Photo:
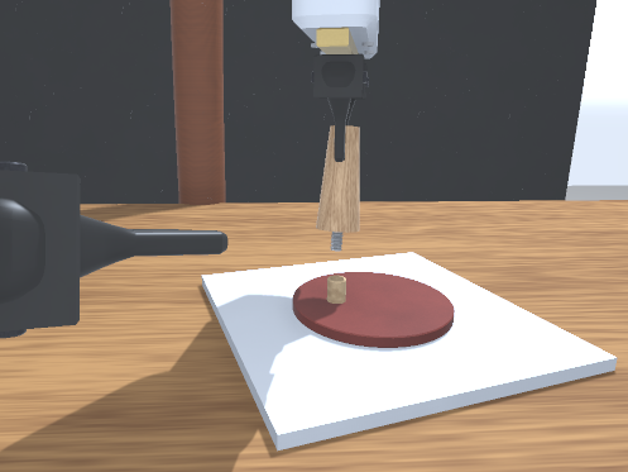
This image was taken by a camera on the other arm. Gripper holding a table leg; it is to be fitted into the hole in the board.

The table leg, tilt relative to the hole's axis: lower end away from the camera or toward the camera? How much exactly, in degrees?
Toward, 7°
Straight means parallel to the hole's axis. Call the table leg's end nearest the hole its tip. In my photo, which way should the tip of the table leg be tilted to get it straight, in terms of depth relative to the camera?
Away from the camera
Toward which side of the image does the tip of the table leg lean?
Left
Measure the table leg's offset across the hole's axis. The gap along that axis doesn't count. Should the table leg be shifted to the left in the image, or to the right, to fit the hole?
It should be shifted to the right.
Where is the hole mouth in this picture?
[337, 278]
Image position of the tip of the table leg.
[336, 250]
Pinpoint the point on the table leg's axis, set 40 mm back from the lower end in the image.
[341, 170]
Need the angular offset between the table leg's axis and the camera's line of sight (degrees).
80°
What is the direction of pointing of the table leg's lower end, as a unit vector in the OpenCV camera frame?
[-0.05, 0.99, 0.13]
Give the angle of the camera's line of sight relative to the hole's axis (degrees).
69°
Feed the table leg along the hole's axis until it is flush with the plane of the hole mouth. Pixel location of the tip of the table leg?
[335, 273]
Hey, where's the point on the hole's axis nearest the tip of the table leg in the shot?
[337, 254]
